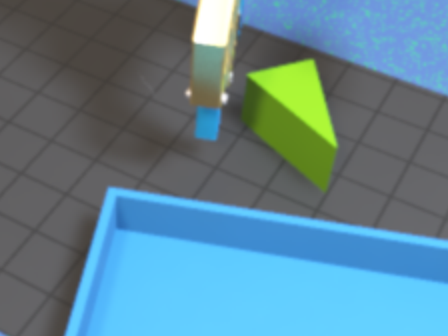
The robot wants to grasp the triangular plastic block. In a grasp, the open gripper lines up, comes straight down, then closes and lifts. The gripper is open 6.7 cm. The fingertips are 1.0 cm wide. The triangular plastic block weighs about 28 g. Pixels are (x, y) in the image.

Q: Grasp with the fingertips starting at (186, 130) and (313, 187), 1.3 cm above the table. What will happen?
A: The fingers miss it, and close on air.
